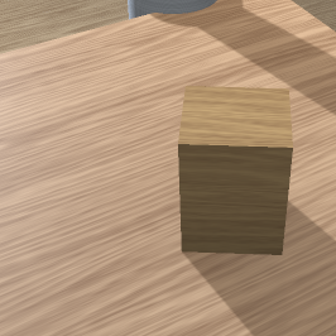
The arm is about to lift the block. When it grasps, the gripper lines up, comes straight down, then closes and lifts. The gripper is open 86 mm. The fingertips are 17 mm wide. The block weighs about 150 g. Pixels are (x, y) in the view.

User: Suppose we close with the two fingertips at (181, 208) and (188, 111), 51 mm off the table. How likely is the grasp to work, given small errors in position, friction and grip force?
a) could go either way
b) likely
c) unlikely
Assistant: b
